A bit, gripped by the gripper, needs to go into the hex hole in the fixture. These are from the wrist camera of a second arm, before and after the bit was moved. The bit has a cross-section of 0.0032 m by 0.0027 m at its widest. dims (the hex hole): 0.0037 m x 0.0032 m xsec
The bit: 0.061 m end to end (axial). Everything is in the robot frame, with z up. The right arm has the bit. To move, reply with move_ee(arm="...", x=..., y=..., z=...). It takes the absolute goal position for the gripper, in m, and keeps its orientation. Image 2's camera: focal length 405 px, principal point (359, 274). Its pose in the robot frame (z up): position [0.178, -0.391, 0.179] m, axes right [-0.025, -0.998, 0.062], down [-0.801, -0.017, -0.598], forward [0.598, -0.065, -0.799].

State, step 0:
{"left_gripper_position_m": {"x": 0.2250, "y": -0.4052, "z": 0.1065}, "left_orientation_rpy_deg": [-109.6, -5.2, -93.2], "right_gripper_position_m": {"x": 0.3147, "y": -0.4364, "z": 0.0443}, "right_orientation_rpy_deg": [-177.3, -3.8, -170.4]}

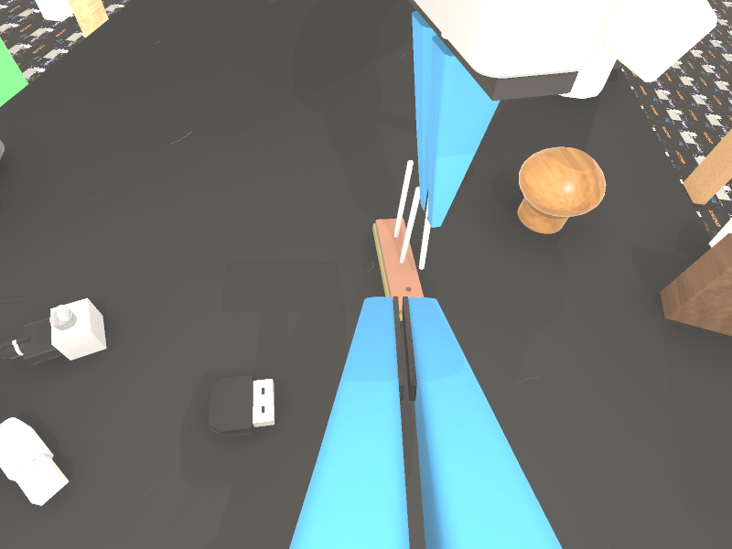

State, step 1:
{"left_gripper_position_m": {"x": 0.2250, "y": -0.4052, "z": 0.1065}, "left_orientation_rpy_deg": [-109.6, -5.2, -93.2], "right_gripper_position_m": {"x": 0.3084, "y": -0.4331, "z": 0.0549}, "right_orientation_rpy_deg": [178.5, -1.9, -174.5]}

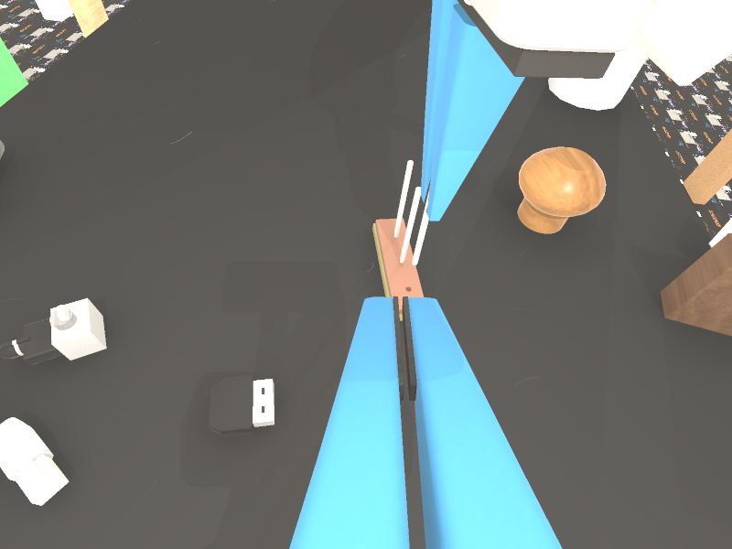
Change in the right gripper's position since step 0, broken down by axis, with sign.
{"x": -0.0063, "y": 0.0033, "z": 0.0106}
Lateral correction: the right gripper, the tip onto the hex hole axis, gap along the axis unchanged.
move_ee(arm="right", x=0.3069, y=-0.4333, z=0.0549)
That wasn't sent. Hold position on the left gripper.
move_ee(arm="left", x=0.2250, y=-0.4052, z=0.1065)
